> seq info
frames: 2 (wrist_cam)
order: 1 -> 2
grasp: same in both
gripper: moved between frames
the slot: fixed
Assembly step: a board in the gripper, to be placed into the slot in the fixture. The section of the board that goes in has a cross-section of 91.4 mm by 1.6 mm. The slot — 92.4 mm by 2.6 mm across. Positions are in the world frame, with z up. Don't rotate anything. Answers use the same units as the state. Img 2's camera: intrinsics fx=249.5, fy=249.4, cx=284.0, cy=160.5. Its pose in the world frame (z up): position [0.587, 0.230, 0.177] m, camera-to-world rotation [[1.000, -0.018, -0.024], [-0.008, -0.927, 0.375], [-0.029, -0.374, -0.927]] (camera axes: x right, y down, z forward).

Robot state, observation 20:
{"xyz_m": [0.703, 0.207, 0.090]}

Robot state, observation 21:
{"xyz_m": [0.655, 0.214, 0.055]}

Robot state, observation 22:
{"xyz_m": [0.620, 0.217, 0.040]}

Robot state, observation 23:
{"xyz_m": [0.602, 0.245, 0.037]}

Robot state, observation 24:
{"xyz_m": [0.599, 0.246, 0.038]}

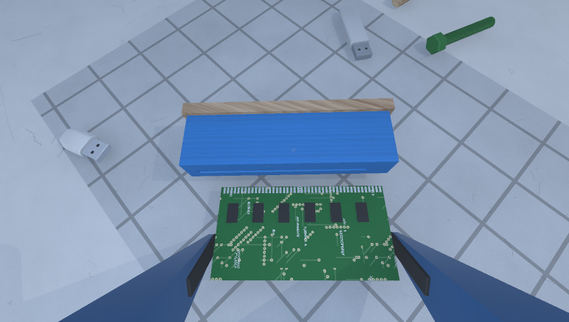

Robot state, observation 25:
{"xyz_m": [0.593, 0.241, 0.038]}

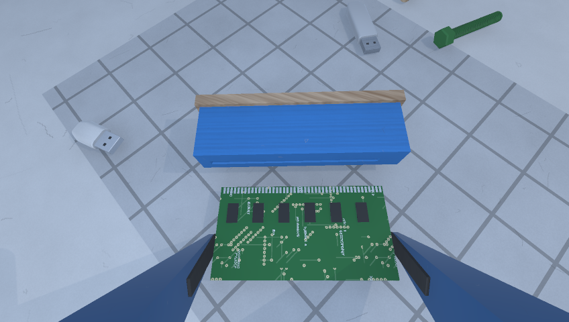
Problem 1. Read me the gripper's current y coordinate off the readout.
0.241 m
